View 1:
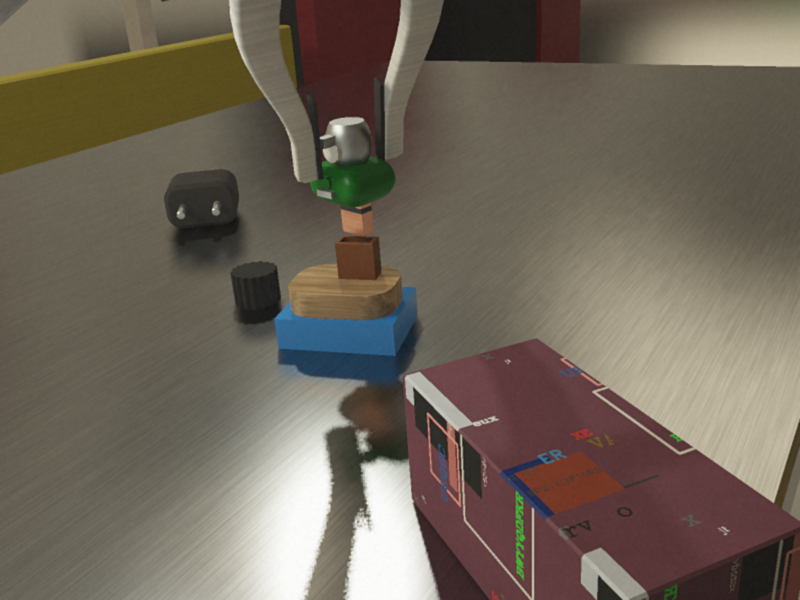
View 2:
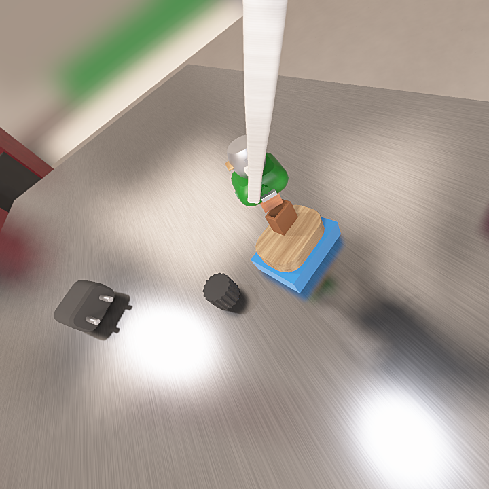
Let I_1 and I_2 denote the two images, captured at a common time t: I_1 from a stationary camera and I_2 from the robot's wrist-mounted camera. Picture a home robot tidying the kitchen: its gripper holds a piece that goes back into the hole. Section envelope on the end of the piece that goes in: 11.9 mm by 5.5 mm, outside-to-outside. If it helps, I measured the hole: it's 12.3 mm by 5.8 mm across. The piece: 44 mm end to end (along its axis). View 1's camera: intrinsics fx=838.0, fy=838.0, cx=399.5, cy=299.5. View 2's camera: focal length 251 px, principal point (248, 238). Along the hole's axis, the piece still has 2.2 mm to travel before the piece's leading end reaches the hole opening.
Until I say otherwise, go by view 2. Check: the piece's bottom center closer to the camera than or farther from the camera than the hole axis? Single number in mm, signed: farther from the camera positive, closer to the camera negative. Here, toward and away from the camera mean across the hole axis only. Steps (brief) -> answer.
View 2: bottom at (272, 205), hole at (277, 208)
View 1: bottom at (358, 231), hole at (356, 239)
Let g be the gap along the axis, d the offset away from view 2's camera, and s the offset to the right in view 2
s ≈ -1.4 mm
In view 2 it looks 3.2 mm out along the axis: 0.73 g + 0.68 d = 3.2
In view 1 it looks 0.9 mm across the axis (right is positive): 0.77 d + 0.63 s = 0.9
Solving: g = 2.2 mm, d = 2.3 mm
Answer: 2.3
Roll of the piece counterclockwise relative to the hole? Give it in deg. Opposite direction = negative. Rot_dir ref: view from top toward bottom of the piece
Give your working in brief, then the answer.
Across its bottom, its midline runs from (264, 210) to (281, 200)
Matched to the hole, that would run from (267, 212) to (278, 198)
So it's rolled about 30° clockwise
Answer: -30
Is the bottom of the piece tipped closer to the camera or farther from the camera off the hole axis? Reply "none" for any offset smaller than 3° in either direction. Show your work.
Bottom at (272, 205)
30 mm back along its center line: (251, 166)
If it were straight, that would be at (251, 166)
The difference has a component of 0.8 px closer to the camera
At about 1.08 px/mm, that's 0.8 / 1.08 = 0.7 mm
Its top leans asin(0.7 / 30) = 1° that way, so its bottom points farther from the camera
Answer: none
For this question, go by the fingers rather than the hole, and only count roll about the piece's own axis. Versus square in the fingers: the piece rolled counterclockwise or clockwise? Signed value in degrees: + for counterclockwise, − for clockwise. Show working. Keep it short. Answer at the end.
Across its bottom, its midline runs from (264, 210) to (281, 200)
Square in the fingers, that would run from (263, 207) to (281, 203)
So it's rolled about 25° counterclockwise
Answer: 25
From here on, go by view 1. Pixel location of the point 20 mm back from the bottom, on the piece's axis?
(353, 182)
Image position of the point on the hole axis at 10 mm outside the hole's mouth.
(354, 215)
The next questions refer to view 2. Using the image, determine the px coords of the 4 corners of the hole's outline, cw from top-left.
(279, 200), (287, 202), (274, 217), (267, 215)
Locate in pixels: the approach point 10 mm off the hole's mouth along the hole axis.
(271, 197)
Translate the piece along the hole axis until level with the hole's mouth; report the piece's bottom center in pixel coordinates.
(274, 207)
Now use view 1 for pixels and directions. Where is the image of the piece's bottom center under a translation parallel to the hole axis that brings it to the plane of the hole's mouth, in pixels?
(359, 237)
